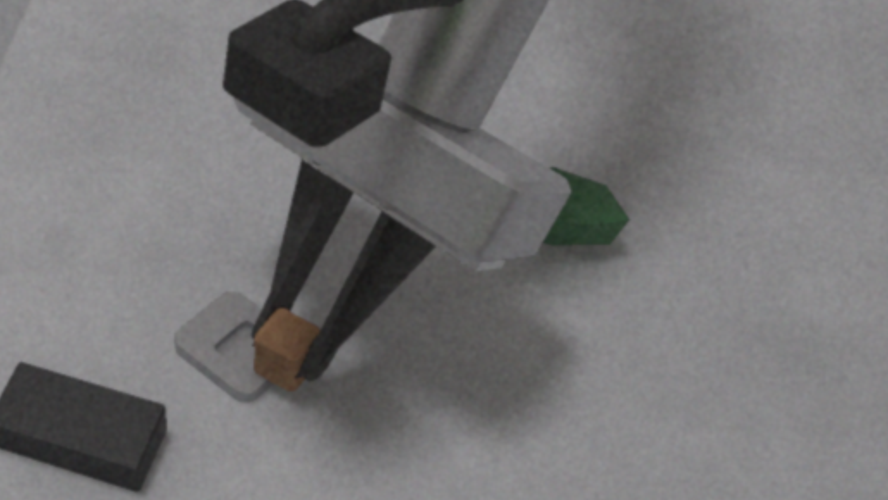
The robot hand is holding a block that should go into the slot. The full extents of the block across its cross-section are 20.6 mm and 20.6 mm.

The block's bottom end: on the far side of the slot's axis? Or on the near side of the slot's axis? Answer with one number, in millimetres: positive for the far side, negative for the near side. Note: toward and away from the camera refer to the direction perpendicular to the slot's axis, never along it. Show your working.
Bottom at (285, 366), slot at (247, 346)
Gap along the axis ≈ 0.1 mm
Pushed straight in, it lands at (285, 366)
Its miss has a component of 17.5 px to the near side
Scale that way ≈ 1.95 px/mm
Offset = 17.5 / 1.95 = 9.0 mm
Answer: -9.0
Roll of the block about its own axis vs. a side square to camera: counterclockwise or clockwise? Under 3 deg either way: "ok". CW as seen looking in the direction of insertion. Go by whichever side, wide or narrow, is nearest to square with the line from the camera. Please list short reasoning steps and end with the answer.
Across its bottom, its midline runs from (265, 355) to (305, 377)
Square to the camera, that would run from (261, 364) to (309, 368)
So it's rolled about 30° clockwise
Answer: clockwise
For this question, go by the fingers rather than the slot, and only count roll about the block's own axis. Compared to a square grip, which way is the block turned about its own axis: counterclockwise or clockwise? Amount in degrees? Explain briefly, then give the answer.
Across its bottom, its midline runs from (265, 355) to (305, 377)
Square in the fingers, that would run from (267, 353) to (303, 379)
So it's rolled about 9° counterclockwise
Answer: counterclockwise, 9 deg
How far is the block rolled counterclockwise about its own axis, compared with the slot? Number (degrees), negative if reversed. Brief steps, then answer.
Across its bottom, its midline runs from (265, 355) to (305, 377)
Matched to the slot, that would run from (267, 353) to (303, 379)
So it's rolled about 9° counterclockwise
Answer: 9
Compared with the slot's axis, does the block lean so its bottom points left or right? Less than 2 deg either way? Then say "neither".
neither
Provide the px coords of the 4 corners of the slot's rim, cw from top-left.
(211, 347), (246, 318), (283, 346), (249, 376)
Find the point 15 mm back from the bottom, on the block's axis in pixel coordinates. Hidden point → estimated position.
(286, 344)
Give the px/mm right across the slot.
2.4
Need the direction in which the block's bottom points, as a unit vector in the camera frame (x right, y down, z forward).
[0.04, 0.65, 0.76]
